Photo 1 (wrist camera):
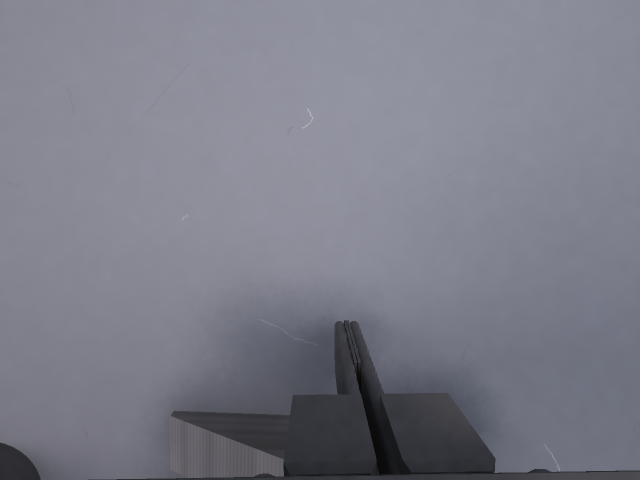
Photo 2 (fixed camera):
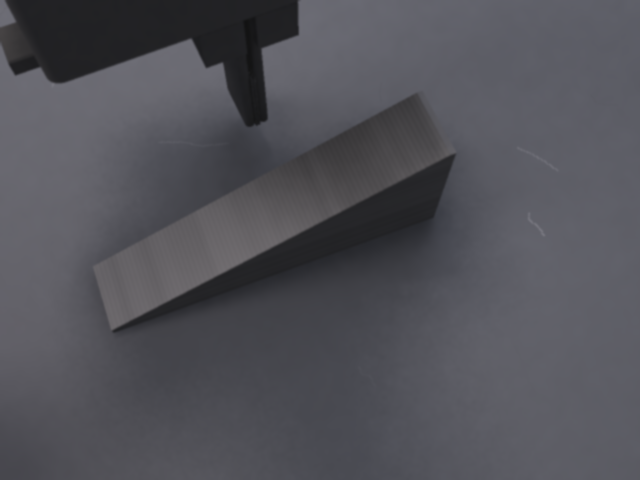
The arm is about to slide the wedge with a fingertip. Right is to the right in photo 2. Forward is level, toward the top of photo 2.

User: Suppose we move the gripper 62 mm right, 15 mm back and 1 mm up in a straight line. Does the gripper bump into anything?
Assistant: Yes.
